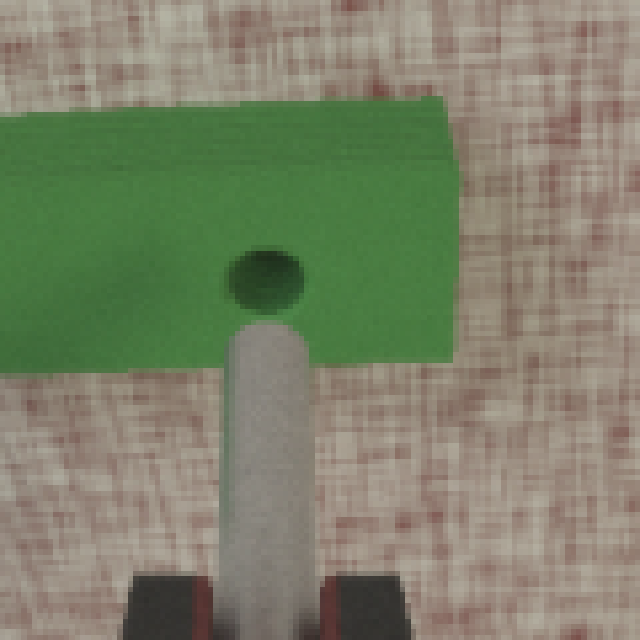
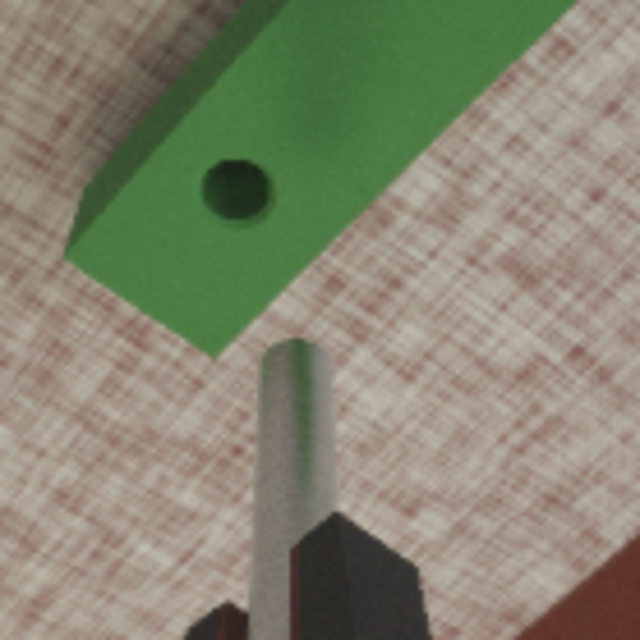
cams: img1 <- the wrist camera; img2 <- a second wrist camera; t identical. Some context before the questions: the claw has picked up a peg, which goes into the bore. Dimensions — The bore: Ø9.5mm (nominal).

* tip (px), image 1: x=266, y=358
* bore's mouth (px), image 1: x=266, y=286
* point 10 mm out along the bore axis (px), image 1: x=266, y=332
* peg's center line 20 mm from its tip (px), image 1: x=266, y=483
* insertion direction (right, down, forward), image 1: [0.00, -0.64, 0.77]
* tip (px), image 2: x=295, y=369
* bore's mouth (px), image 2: x=235, y=193
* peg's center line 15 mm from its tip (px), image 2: x=295, y=447
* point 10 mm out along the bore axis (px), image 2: x=231, y=228
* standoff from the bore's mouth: 31.1 mm
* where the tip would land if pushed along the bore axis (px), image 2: x=296, y=241
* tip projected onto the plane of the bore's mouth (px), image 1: x=266, y=207
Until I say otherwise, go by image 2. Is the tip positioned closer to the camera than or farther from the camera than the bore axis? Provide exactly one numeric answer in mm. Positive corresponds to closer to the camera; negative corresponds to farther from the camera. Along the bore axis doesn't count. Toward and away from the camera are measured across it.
-7.1
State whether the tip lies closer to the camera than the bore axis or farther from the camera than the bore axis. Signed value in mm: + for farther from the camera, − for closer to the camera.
7.1
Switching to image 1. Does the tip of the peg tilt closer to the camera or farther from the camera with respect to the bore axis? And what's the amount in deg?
0.0 deg
